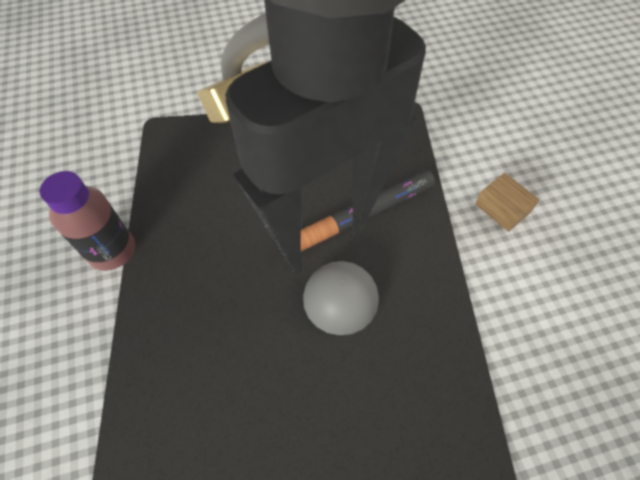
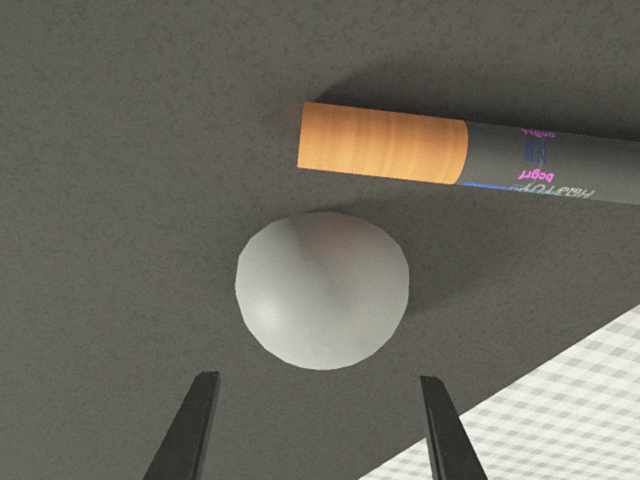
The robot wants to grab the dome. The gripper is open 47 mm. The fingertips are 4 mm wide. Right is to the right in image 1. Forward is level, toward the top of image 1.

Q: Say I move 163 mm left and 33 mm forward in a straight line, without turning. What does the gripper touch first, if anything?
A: The bottle
